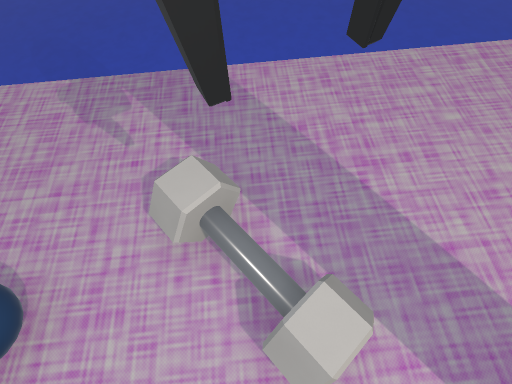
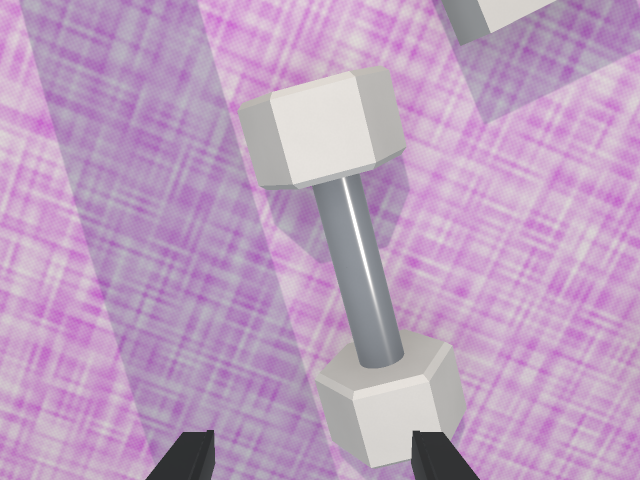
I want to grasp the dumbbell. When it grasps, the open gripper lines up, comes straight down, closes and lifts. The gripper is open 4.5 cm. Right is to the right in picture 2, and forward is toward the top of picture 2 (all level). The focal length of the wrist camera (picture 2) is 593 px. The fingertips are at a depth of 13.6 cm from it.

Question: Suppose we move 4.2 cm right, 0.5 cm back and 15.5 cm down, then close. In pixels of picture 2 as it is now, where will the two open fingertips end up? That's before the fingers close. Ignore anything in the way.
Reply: (354, 277) and (447, 278)

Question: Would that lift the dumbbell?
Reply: No

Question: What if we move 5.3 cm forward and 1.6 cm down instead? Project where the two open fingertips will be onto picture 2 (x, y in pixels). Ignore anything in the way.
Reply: (217, 204) and (408, 205)

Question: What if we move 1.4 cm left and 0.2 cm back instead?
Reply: (153, 455) and (349, 456)

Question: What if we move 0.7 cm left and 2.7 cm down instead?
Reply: (206, 391) and (371, 391)

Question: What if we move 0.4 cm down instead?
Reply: (218, 436) and (408, 436)

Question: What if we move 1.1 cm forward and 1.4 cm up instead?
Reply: (202, 436) and (423, 437)

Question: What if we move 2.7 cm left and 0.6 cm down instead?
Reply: (103, 433) and (292, 433)

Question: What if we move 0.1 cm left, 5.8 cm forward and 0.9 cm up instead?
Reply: (192, 202) and (425, 203)
